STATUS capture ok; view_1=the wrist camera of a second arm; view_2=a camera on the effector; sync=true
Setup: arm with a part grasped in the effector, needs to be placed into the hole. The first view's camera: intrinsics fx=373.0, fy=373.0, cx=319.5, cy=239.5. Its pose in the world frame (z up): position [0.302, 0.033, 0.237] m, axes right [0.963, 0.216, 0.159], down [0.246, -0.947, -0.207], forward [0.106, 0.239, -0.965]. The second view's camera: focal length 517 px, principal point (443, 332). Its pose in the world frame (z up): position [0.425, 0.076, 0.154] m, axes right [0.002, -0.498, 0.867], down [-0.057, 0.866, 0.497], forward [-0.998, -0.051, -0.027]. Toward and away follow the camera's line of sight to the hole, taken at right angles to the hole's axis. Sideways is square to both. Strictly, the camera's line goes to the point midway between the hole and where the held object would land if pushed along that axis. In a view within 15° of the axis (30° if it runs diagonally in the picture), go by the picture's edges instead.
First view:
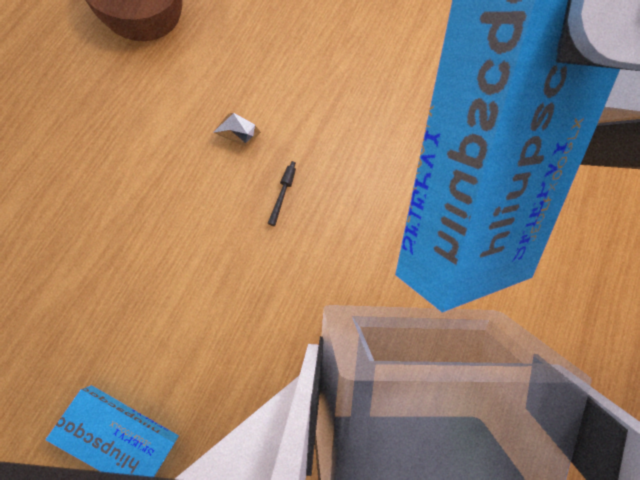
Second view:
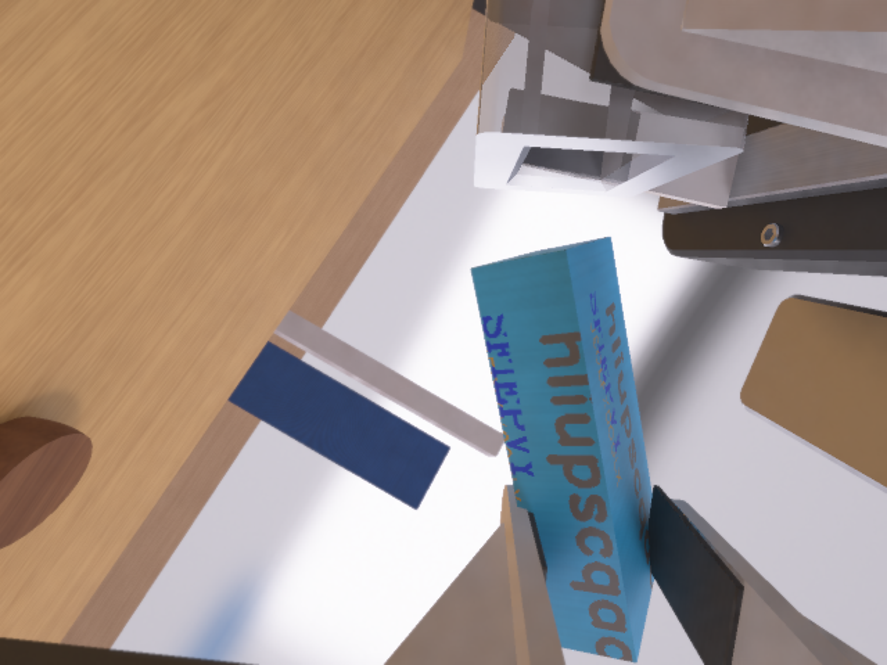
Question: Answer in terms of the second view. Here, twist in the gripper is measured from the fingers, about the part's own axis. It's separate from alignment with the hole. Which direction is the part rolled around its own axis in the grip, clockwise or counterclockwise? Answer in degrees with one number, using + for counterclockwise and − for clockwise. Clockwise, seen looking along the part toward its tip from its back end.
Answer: 26

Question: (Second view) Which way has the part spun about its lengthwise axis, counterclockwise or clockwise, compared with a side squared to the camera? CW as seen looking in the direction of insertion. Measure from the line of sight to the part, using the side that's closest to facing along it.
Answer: Counterclockwise

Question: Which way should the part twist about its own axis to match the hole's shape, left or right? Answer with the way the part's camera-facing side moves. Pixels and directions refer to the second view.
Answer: Right

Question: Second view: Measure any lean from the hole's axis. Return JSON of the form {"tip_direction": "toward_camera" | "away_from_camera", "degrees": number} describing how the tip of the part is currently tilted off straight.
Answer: {"tip_direction": "toward_camera", "degrees": 3}

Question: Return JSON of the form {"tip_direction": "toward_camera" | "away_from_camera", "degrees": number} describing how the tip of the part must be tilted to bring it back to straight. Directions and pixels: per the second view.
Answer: {"tip_direction": "away_from_camera", "degrees": 3}

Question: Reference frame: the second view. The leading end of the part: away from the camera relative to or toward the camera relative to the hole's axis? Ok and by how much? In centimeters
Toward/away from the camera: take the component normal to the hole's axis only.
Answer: Toward, 0.6 cm

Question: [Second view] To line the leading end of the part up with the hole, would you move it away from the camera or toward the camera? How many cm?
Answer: Away, 0.6 cm

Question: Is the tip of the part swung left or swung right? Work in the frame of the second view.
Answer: It's swung left.

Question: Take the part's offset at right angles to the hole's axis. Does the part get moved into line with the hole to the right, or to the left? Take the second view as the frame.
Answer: right

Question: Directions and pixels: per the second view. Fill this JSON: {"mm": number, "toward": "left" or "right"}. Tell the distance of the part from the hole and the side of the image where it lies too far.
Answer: {"mm": 3, "toward": "left"}
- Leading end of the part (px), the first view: (465, 276)
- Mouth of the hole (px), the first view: (437, 337)
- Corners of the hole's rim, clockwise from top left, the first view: (360, 319), (486, 322), (528, 358), (376, 355)
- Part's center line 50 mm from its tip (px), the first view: (547, 17)
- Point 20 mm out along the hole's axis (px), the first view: (451, 249)
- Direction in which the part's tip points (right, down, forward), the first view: [-0.08, 0.88, 0.48]
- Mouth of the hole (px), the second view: (573, 173)
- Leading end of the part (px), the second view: (548, 250)
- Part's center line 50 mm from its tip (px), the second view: (599, 538)
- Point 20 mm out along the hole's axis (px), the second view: (560, 293)
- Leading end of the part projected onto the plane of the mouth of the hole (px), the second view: (556, 165)
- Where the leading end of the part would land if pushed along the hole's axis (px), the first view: (456, 330)

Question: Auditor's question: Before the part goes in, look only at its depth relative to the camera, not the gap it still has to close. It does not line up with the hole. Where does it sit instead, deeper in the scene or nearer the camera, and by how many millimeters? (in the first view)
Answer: Deeper in the scene, 6 mm
